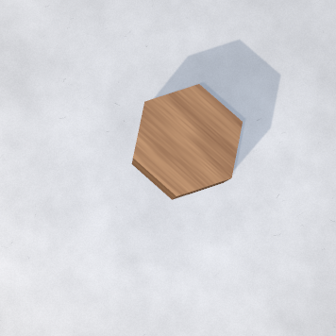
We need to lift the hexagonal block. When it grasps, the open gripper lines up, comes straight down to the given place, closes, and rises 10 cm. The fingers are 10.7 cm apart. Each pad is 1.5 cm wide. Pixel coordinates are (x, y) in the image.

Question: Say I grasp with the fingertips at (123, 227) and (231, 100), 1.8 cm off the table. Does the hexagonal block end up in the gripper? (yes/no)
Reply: yes
